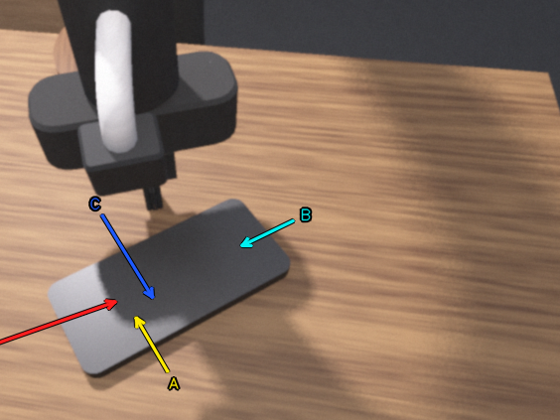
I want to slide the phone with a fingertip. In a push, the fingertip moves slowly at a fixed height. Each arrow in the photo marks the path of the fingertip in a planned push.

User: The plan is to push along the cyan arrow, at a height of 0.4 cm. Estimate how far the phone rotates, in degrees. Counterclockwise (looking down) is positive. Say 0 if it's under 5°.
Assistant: 0
